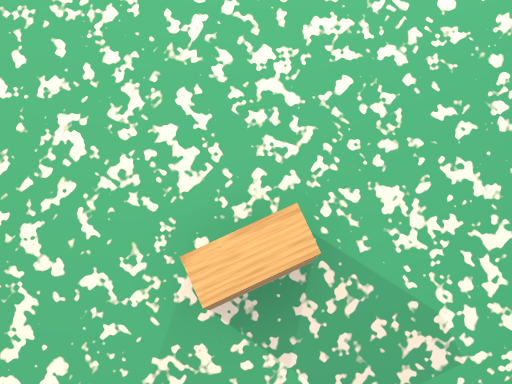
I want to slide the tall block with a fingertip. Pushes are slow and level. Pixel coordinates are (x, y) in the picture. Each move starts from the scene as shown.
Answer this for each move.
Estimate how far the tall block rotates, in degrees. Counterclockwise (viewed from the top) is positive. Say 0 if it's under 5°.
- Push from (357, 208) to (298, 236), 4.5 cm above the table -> 0
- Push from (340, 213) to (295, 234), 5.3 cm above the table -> 0
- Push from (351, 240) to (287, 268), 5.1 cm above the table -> -14
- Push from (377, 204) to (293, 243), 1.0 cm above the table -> 0
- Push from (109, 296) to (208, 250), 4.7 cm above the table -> -24
